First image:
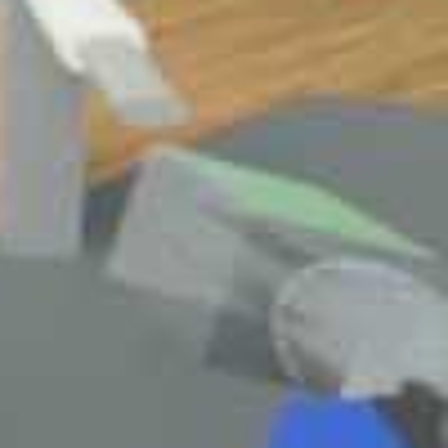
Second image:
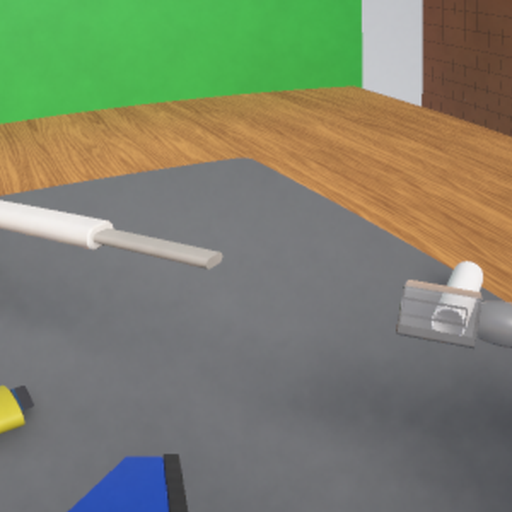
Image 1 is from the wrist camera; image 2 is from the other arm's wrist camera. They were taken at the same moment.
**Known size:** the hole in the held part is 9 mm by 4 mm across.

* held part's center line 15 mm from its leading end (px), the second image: (461, 316)
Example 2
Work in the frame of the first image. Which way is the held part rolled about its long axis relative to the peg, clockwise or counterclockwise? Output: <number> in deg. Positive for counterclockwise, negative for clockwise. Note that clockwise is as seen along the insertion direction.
-18
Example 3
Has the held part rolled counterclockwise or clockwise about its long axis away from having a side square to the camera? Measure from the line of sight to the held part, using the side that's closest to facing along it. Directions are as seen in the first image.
counterclockwise
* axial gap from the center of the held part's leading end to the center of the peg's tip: 58 mm
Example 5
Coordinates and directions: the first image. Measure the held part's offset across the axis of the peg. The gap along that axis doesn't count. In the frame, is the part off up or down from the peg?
up
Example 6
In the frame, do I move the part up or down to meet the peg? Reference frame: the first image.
down
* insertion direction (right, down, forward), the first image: [0.00, -0.19, 0.98]
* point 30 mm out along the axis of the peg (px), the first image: (201, 173)
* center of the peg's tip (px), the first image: (153, 111)
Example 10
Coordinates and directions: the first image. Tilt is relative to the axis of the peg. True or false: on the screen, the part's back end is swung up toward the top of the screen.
False
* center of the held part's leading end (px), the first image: (215, 232)
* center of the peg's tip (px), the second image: (214, 260)
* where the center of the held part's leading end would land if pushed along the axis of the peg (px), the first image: (117, 93)
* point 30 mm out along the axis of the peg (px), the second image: (307, 282)
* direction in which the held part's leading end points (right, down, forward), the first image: [-0.23, -0.22, 0.95]
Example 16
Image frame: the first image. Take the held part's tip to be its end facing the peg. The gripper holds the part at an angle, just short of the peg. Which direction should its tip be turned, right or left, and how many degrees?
Right, 14 degrees
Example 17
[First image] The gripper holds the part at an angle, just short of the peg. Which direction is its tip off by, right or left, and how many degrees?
Left, 14 degrees
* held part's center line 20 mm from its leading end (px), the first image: (335, 319)
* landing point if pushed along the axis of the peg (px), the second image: (206, 258)
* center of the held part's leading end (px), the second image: (401, 305)
